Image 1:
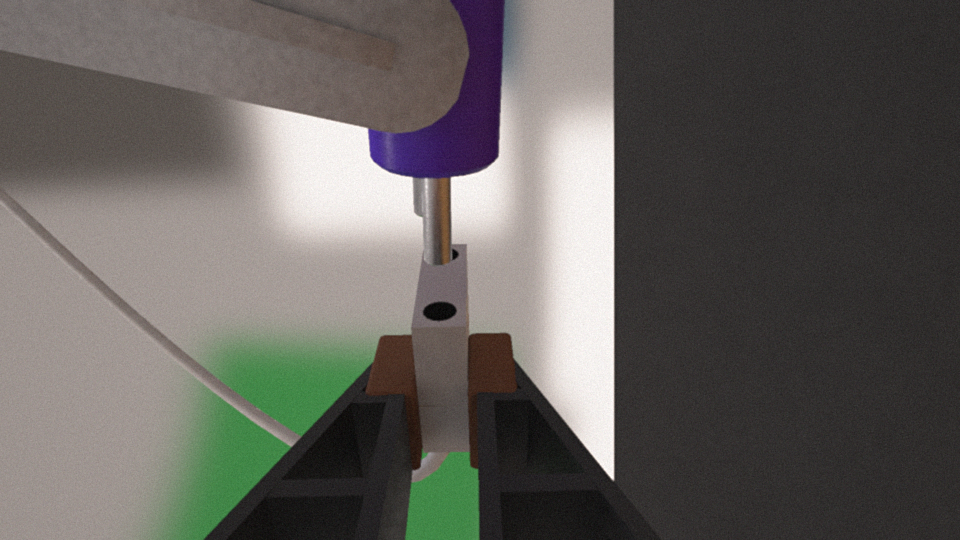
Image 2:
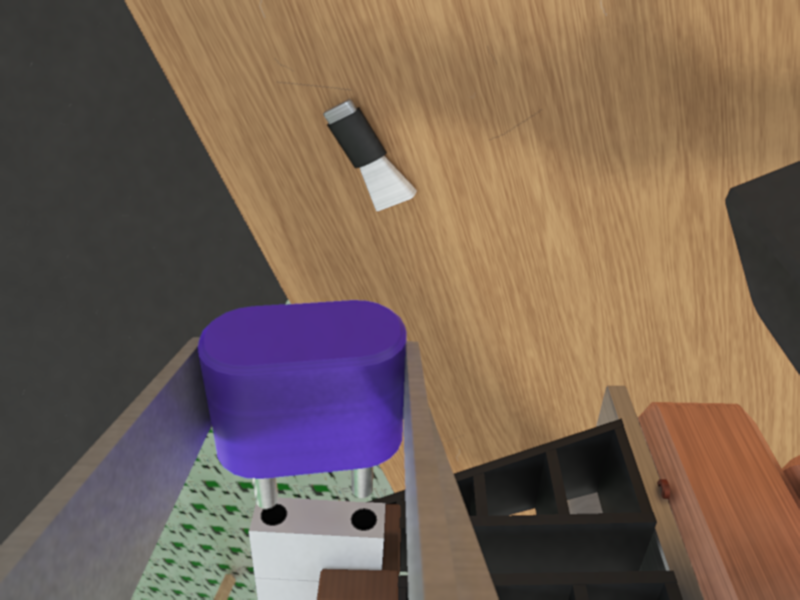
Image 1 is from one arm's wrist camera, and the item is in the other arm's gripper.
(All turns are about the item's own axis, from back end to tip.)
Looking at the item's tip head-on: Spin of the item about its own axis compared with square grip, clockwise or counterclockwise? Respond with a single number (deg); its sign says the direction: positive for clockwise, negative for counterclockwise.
8.4
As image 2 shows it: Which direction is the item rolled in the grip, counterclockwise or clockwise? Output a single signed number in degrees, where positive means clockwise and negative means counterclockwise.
-8.4
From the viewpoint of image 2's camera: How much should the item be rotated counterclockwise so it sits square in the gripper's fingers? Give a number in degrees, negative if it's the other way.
-8.4
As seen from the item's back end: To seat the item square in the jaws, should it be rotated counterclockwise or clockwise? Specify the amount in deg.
Clockwise, 8.4 degrees
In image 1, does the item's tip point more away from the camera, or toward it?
Away
